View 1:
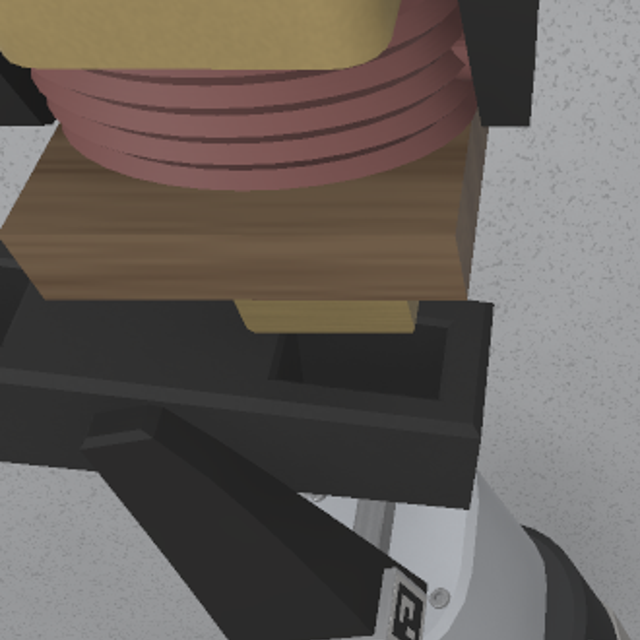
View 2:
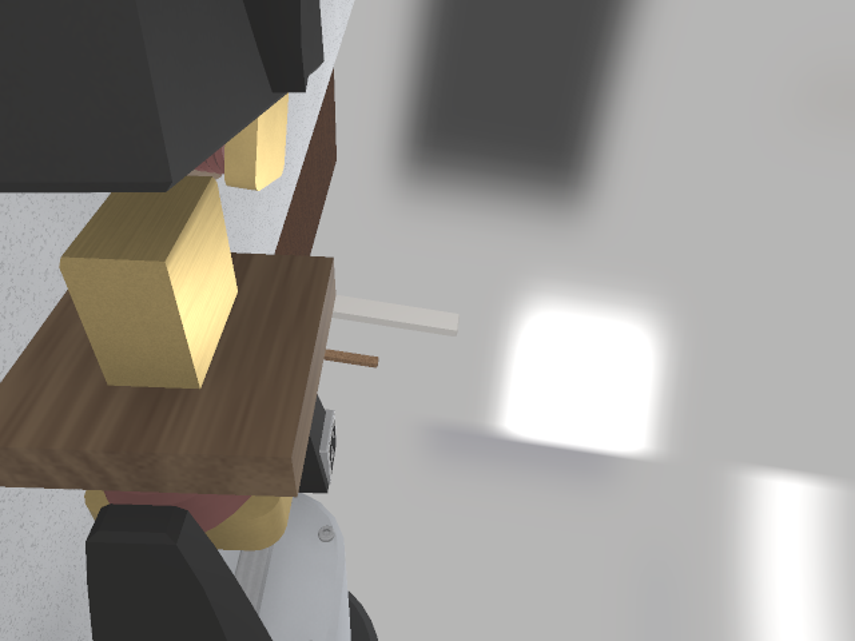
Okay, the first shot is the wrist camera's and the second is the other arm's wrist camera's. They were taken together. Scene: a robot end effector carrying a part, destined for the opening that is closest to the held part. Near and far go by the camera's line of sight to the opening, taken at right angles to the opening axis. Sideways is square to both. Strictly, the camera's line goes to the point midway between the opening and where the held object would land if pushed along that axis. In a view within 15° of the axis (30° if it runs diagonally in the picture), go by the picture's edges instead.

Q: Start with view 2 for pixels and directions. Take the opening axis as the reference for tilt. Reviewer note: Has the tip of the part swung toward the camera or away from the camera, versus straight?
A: The tip has swung 12° toward the camera.
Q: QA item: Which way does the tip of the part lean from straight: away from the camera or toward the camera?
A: The tip leans 12° toward the camera.
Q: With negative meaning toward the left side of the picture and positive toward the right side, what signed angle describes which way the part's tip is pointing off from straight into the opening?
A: -2°
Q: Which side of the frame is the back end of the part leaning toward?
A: Right
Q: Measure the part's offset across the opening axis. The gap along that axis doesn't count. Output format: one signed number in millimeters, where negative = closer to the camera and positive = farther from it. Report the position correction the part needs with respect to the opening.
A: -4
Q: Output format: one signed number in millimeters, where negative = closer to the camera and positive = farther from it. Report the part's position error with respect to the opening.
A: 4
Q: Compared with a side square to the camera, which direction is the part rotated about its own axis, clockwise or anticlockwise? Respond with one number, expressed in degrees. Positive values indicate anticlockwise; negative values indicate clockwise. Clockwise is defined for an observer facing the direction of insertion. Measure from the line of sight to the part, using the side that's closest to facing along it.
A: 27
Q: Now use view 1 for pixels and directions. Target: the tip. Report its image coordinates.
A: x=341, y=299
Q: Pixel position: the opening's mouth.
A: x=365, y=349
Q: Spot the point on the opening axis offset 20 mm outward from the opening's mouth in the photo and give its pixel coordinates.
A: x=362, y=271
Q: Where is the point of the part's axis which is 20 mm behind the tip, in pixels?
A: x=307, y=204
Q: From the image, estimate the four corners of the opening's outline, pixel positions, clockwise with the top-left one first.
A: x=292, y=302, x=448, y=324, x=438, y=396, x=274, y=375
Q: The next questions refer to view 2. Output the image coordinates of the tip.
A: x=144, y=212
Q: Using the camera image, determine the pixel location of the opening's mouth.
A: x=127, y=151
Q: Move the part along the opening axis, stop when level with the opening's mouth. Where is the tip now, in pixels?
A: x=128, y=144
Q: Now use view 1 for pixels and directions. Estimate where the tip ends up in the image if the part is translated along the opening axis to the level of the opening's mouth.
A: x=343, y=339
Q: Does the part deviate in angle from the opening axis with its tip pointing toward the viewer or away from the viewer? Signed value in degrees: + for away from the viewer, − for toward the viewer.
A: -5
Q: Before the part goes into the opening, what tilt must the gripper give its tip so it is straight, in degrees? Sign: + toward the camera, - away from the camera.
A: -5°
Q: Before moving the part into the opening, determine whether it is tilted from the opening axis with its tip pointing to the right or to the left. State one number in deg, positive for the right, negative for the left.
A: 11
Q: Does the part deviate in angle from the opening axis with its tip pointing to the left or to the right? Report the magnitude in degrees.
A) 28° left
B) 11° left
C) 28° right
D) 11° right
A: D
